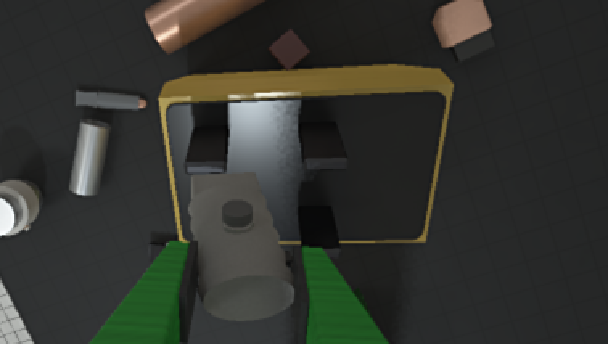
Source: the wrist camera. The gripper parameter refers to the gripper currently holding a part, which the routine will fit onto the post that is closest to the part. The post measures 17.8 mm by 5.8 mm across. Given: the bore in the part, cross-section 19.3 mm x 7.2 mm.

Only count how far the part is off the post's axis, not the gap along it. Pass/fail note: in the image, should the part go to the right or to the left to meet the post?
To the left
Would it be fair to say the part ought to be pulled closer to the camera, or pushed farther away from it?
pushed
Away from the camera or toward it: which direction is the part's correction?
Away from the camera.
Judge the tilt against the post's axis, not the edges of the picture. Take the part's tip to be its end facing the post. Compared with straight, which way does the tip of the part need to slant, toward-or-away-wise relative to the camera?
Toward the camera
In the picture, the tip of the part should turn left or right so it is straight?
right
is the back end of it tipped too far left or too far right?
right
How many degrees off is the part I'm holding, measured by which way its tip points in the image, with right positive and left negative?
-10.0°
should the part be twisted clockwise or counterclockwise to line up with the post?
counterclockwise
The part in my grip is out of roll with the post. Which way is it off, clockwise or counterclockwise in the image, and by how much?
Clockwise, by 4.0°.
